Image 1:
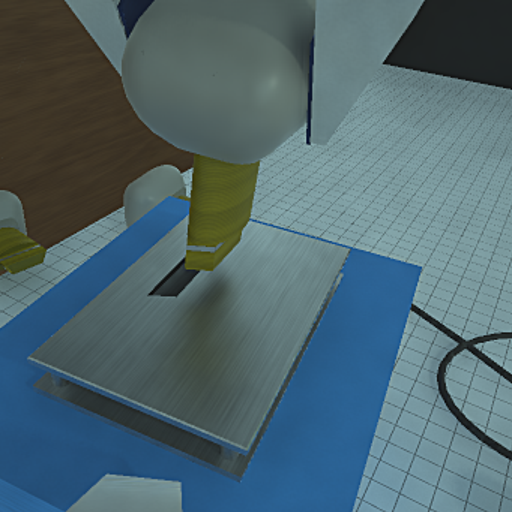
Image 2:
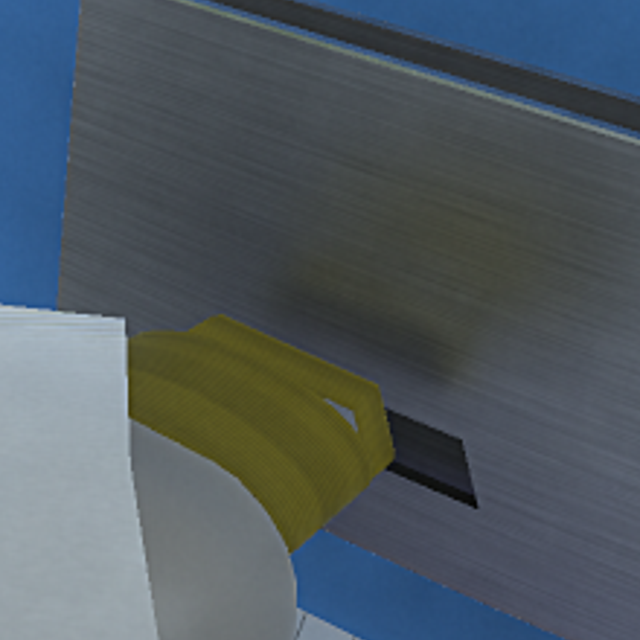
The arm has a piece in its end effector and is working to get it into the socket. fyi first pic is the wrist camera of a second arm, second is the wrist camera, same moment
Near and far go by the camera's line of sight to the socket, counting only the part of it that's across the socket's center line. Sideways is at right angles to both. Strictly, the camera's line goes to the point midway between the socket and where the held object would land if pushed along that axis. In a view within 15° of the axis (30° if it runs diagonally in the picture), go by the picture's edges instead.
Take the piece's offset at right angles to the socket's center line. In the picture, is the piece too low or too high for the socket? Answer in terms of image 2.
It's too high in the picture.
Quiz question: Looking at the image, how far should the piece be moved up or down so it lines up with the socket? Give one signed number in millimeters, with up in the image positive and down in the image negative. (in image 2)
-10.8 mm
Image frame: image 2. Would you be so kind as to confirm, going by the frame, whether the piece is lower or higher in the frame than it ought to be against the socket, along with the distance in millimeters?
Higher, 10.8 mm
